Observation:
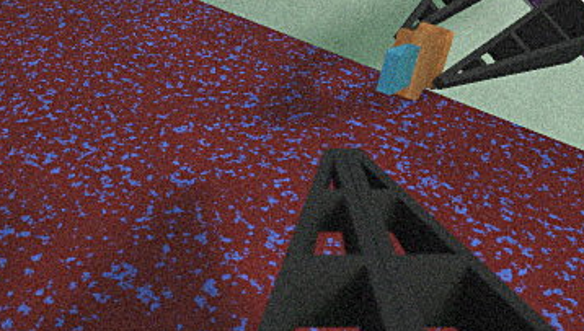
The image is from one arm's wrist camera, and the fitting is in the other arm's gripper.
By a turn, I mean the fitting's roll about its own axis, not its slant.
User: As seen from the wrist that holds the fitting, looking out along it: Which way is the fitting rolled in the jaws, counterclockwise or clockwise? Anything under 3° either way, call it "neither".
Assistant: clockwise

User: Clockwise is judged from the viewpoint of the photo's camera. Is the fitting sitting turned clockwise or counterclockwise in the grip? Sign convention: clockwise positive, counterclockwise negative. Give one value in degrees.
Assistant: -32

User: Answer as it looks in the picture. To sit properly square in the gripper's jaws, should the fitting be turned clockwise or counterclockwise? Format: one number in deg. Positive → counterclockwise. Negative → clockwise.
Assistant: -32

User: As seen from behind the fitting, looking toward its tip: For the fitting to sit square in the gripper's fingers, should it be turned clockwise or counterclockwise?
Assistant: counterclockwise
